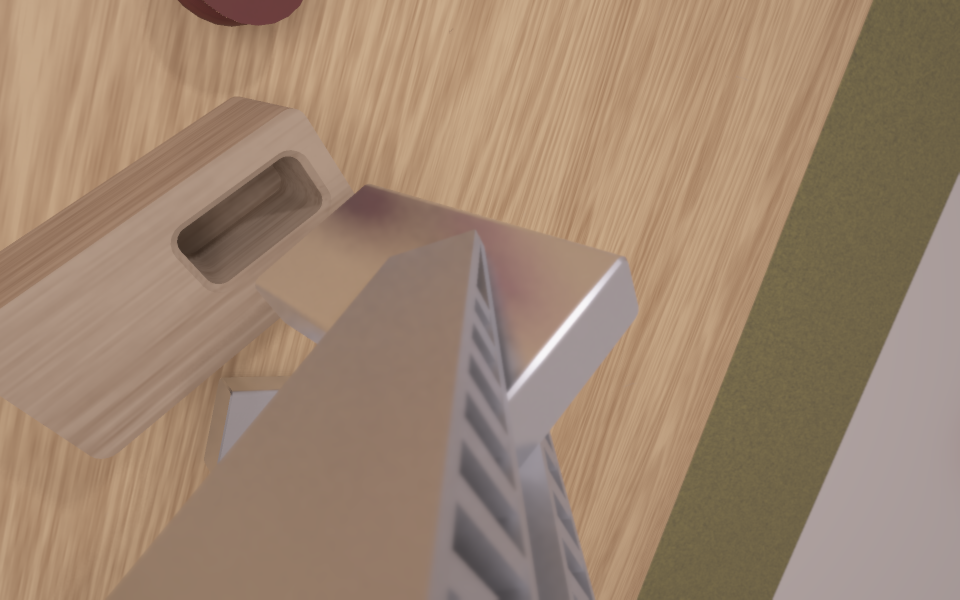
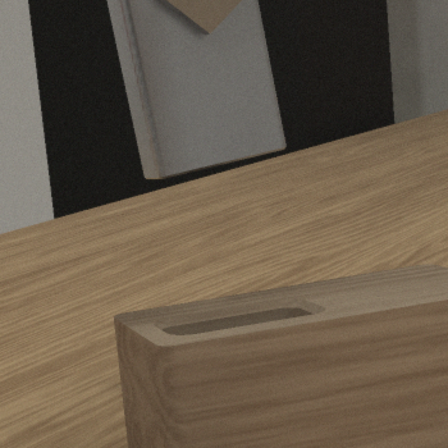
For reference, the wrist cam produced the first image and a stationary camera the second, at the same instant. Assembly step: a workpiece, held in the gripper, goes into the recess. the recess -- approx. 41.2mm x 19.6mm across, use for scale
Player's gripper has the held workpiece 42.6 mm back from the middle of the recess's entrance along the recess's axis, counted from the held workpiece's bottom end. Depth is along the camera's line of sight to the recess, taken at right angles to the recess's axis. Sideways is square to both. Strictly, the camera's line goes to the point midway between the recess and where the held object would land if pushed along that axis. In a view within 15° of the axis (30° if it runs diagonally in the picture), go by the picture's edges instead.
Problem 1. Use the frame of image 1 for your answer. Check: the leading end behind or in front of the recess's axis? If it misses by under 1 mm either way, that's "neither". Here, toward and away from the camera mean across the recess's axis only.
neither

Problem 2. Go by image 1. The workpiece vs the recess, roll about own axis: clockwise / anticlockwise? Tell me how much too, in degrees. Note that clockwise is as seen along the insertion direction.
0 degrees

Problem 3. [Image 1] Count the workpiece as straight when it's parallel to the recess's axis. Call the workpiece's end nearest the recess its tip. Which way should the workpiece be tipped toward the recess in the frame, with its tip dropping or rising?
rising

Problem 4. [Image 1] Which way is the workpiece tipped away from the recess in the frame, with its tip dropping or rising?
dropping

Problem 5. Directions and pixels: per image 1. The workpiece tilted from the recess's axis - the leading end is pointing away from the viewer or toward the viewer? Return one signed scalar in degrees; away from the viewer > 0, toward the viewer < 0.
-5
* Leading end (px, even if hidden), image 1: (329, 252)
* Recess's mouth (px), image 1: (256, 221)
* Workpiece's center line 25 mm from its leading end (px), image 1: (394, 281)
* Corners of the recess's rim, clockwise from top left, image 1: (171, 240), (294, 151), (330, 204), (219, 292)
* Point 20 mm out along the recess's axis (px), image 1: (283, 238)
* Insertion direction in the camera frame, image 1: [-0.62, -0.32, 0.71]
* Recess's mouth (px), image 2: (238, 316)
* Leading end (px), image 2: (215, 164)
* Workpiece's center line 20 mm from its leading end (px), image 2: (200, 90)
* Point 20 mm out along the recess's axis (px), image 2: (232, 245)
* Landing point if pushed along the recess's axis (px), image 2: (229, 318)
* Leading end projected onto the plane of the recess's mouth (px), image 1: (263, 213)

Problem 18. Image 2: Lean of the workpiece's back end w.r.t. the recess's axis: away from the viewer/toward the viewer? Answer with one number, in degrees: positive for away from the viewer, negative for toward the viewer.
1

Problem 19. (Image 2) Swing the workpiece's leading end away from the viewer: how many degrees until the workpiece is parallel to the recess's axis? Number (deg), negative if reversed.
1
